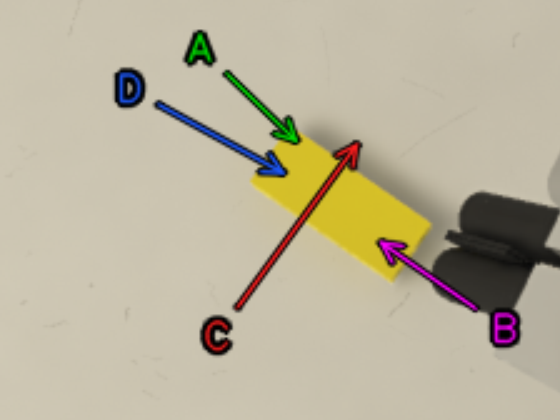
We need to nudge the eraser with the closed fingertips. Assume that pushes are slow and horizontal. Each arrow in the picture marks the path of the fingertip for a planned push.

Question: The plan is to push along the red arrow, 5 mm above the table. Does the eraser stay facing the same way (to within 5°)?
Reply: No
